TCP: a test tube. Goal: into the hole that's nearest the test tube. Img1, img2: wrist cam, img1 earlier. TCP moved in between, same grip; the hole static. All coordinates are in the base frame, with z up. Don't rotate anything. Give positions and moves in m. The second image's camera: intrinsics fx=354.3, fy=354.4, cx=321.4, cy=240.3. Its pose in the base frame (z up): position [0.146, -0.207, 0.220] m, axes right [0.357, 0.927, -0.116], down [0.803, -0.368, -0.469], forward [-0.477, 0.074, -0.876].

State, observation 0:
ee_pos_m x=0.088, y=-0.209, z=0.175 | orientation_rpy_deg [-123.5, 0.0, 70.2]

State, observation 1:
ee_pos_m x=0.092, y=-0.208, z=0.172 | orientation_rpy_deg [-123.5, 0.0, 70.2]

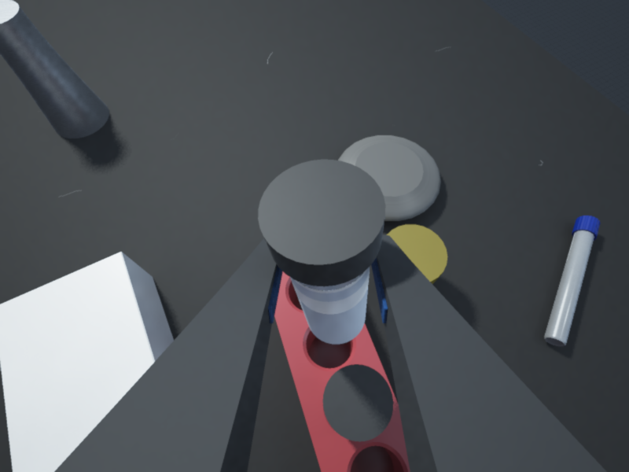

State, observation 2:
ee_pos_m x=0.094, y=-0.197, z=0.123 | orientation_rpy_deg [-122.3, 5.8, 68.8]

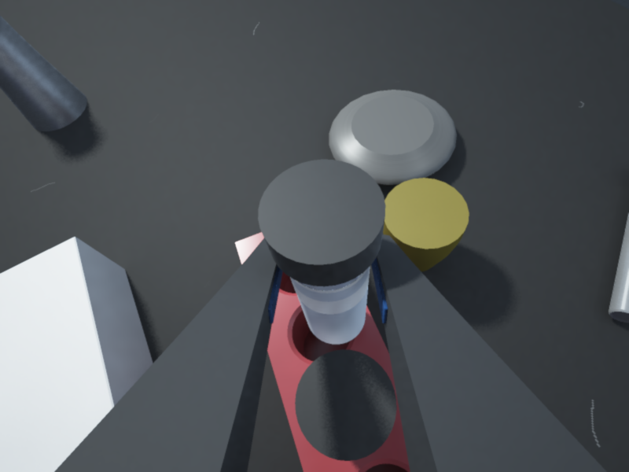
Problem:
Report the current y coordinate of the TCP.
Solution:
-0.197
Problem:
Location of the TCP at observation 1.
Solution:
x=0.092, y=-0.208, z=0.172
